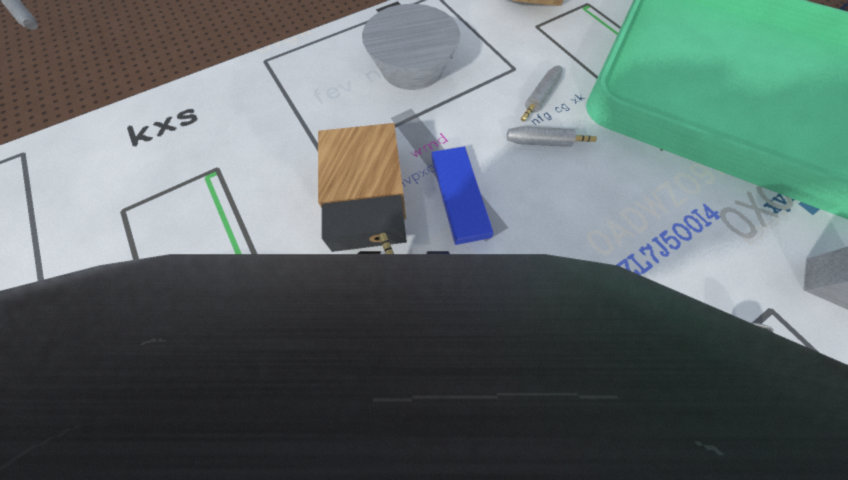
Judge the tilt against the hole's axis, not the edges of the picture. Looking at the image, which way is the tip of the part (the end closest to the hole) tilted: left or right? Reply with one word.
left
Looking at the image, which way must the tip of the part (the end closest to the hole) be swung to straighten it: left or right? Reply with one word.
right
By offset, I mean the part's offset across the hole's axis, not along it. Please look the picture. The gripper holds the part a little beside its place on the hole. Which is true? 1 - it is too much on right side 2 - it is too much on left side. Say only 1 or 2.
1
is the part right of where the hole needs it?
yes
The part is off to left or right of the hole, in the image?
Right
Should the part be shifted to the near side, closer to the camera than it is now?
No
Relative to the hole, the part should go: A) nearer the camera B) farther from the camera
B
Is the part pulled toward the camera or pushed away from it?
pulled
